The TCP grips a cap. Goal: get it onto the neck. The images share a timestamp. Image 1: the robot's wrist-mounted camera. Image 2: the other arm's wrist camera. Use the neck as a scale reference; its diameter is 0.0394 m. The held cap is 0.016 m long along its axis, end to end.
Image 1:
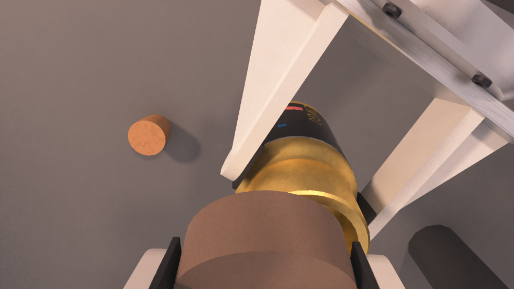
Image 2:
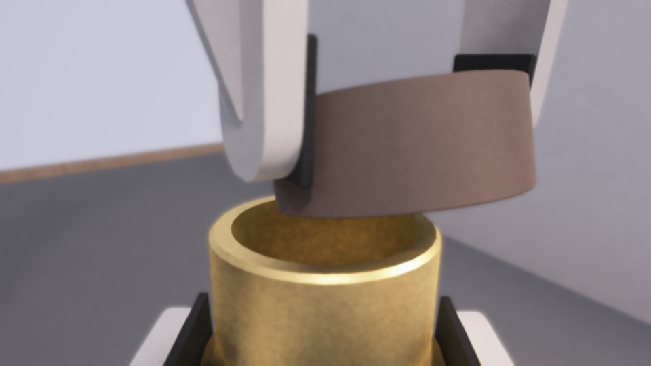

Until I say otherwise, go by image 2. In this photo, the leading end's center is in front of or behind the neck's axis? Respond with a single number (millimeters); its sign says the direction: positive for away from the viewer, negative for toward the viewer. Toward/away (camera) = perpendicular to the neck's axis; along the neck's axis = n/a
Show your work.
Image 2: leading end at (398, 193), neck at (325, 221)
Image 1: leading end at (264, 244), neck at (303, 247)
Let g be the gap along the axis, d the offset away from image 2's camera, and s the offset to the right in image 2
s ≈ 12.6 mm
In image 2 it looks 5.2 mm out along the axis: 0.93 g + 0.36 d - 0.04 s = 5.2
In image 1 it looks -10.4 mm across the axis (right is positive): -0.75 d - 0.66 s = -10.4
Solving: g = 5.1 mm, d = 2.8 mm
So: 2.8
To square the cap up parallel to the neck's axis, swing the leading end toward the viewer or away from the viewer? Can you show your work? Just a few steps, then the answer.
Leading end at (398, 193)
10 mm back along its center line: (392, 136)
If it were straight, that would be at (402, 136)
The difference has a component of 1.5 px away from the viewer
At about 0.93 px/mm, that's 1.5 / 0.93 = 1.6 mm
Its back end leans asin(1.6 / 10) = 9° that way, so its leading end points toward the viewer
So: away
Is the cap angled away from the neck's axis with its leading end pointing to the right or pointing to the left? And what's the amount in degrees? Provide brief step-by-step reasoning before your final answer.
Leading end at (398, 193)
10 mm back along its center line: (392, 136)
If it were straight, that would be at (402, 136)
The difference has a component of 9.2 px to the left
At about 5.91 px/mm, that's 9.2 / 5.91 = 1.6 mm
Its back end leans asin(1.6 / 10) = 9° that way, so its leading end points to the right
So: right, 9°
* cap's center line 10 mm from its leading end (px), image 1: (264, 279)
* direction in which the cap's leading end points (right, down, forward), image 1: [0.01, -0.60, 0.80]
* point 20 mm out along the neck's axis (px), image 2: (326, 105)
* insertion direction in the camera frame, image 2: [-0.01, 0.97, 0.26]
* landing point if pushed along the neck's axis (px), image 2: (396, 219)
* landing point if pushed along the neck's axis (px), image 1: (264, 232)
